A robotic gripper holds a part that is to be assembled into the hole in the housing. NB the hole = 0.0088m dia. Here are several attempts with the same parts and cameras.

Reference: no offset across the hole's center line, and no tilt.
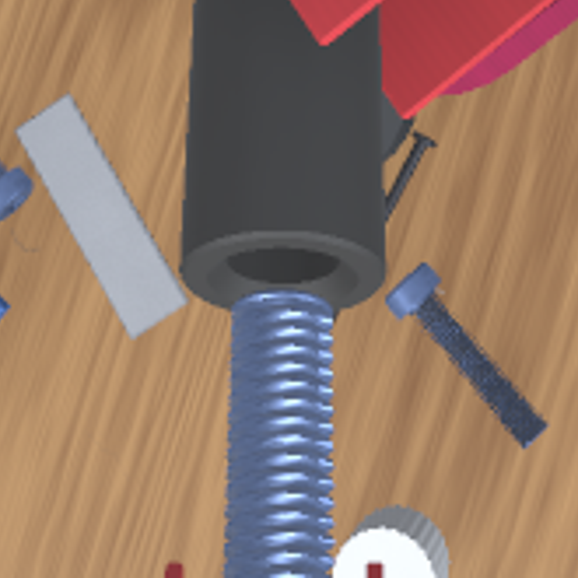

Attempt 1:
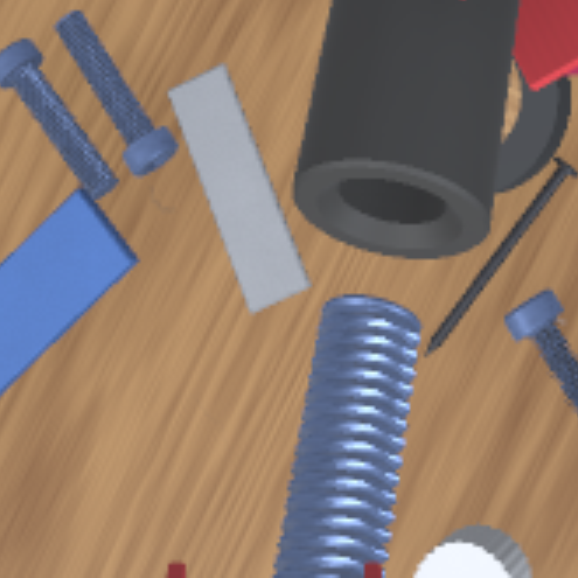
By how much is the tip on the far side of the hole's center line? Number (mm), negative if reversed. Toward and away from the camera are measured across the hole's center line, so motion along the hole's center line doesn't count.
0.0
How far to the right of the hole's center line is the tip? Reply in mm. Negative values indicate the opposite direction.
0.0
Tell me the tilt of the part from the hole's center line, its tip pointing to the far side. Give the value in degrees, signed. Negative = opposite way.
0
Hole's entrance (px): (389, 214)
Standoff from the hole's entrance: 8.3 mm

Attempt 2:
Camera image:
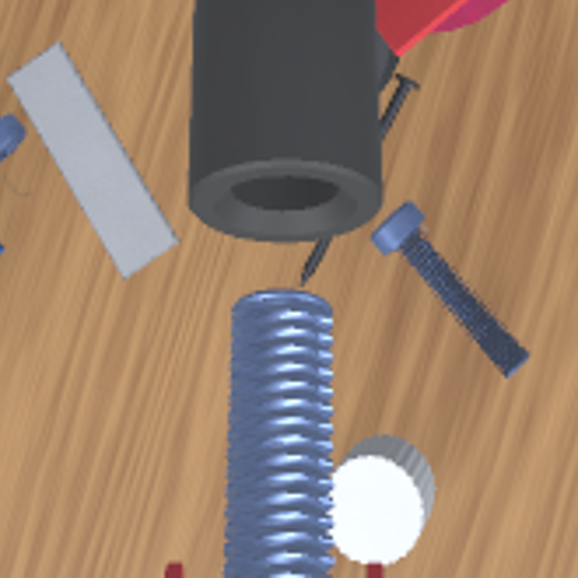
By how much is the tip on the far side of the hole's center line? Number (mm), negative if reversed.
-4.1
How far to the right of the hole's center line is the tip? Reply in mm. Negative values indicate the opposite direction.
-0.3
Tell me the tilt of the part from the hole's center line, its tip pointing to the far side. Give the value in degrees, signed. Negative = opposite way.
+2
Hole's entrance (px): (285, 206)
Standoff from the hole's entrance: 9.8 mm

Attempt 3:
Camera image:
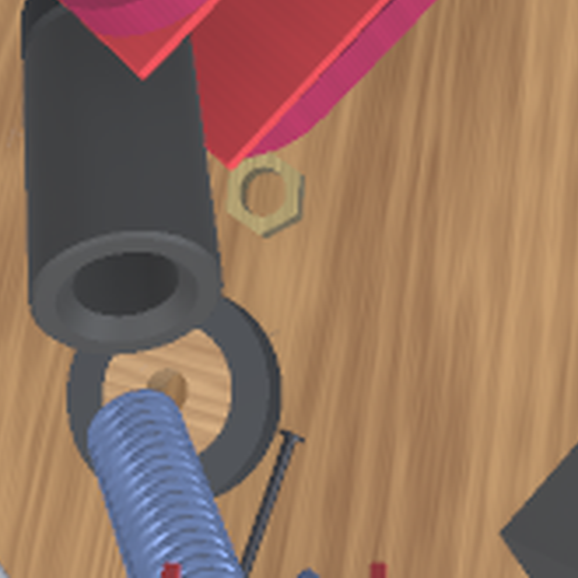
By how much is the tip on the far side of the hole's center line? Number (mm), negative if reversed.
+5.6
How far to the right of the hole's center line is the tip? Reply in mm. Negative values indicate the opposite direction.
-0.3
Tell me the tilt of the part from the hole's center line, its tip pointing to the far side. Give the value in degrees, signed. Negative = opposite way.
+17
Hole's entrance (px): (127, 298)
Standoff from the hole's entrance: 8.1 mm
